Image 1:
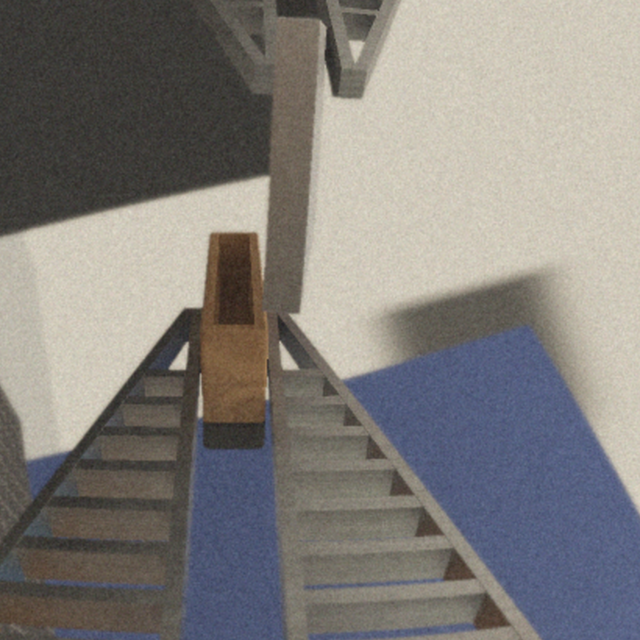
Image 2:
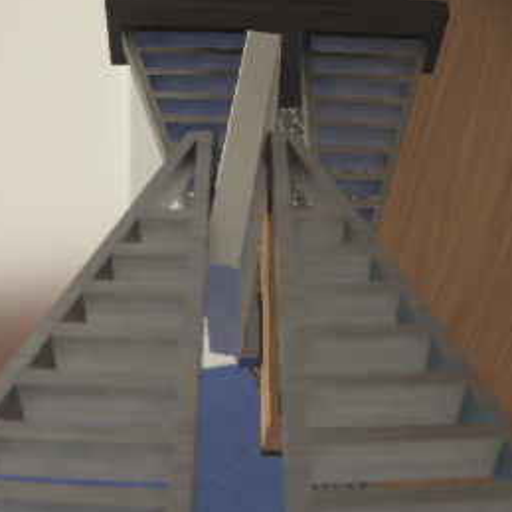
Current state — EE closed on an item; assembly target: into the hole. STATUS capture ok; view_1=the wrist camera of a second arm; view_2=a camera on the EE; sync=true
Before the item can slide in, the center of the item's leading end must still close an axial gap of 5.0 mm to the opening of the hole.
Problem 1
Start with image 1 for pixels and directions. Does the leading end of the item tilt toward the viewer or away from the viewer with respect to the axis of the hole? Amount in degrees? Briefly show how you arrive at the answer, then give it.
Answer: Leading end at (292, 267)
30 mm back along its center line: (303, 89)
If it were straight, that would be at (297, 90)
The difference has a component of 1.4 px away from the viewer
At about 0.86 px/mm, that's 1.4 / 0.86 = 1.6 mm
Its rear end leans asin(1.6 / 30) = 3° that way, so its leading end points toward the viewer
So: 3° toward
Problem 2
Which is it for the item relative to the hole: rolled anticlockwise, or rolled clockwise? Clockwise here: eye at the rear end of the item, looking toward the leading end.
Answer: Clockwise
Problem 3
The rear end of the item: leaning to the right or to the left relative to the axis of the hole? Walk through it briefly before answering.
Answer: Leading end at (292, 267)
30 mm back along its center line: (303, 89)
If it were straight, that would be at (297, 90)
The difference has a component of 6.8 px to the right
At about 6.36 px/mm, that's 6.8 / 6.36 = 1.1 mm
Its rear end leans asin(1.1 / 30) = 2° that way, so its leading end points to the left
So: Right
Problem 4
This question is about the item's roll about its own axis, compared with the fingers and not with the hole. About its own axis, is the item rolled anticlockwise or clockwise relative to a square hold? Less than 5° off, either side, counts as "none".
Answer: Clockwise
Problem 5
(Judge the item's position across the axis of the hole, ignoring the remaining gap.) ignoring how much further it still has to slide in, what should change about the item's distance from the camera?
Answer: make it farther
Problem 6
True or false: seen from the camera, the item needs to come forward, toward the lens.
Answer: False
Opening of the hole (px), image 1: (234, 272)
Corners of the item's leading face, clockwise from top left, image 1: (286, 232), (313, 234), (300, 315), (261, 311)
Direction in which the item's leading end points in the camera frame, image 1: [-0.04, 0.92, 0.40]
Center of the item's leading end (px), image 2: (243, 253)
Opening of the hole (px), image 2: (294, 309)
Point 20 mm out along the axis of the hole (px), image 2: (305, 262)
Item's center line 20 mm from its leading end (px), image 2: (243, 204)
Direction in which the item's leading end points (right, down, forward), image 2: [0.01, 0.51, 0.86]
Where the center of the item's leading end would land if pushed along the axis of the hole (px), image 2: (242, 265)
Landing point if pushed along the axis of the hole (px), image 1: (291, 293)
